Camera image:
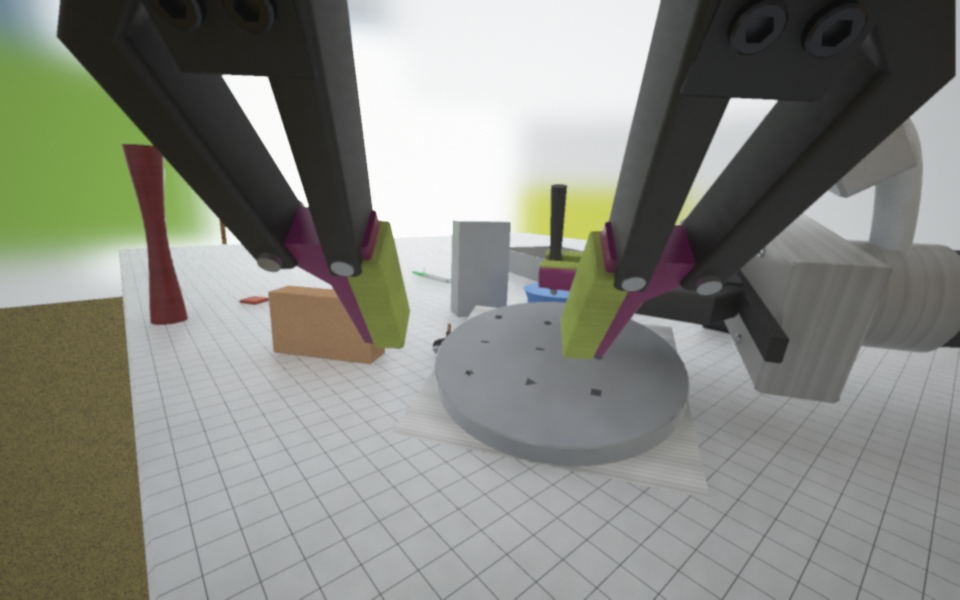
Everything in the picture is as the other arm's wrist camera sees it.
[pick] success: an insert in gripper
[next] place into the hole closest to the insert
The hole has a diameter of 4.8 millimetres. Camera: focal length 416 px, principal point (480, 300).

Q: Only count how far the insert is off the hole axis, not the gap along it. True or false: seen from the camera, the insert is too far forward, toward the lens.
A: True
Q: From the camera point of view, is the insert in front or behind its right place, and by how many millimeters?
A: In front, 2.0 mm
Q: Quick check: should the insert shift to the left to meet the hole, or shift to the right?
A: It should shift to the left.
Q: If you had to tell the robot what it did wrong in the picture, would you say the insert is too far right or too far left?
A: I'd say it's too far right.
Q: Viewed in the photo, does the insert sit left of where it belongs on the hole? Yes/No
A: No
